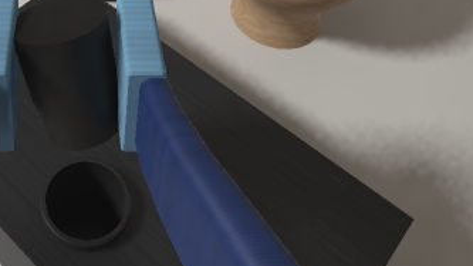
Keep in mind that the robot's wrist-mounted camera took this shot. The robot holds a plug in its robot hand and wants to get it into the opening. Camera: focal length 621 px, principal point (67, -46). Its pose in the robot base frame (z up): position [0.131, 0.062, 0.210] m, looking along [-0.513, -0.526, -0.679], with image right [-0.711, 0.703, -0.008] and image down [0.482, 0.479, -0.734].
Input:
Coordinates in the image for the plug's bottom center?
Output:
(83, 124)

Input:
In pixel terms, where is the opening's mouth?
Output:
(85, 199)

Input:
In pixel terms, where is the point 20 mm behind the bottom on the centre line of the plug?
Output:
(62, 37)

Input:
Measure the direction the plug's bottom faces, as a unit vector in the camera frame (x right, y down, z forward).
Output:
[0.21, 0.91, 0.35]

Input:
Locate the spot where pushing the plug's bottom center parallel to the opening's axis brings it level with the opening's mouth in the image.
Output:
(82, 192)

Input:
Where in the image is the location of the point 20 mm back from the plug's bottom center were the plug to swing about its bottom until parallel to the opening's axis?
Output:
(84, 63)

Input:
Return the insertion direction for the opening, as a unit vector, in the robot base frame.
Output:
[0.00, 0.00, -1.00]

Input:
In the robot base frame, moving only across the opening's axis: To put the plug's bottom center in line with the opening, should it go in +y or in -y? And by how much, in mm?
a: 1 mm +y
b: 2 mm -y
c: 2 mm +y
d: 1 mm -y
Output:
c

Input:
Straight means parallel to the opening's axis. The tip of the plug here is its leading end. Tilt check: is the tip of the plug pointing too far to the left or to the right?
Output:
right

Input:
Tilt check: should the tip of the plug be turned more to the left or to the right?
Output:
left

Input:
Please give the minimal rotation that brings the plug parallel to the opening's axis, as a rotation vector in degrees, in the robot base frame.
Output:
[-24, 7, 0]

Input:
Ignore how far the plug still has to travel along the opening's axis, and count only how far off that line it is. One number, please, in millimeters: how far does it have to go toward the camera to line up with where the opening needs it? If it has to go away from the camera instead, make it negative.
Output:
+1 mm

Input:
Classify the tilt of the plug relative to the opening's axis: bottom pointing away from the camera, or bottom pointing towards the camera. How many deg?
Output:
towards, 21°

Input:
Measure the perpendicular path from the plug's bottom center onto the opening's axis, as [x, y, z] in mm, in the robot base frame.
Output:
[0.5, 1.6, 0.0]

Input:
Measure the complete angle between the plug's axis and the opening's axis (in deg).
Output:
25°
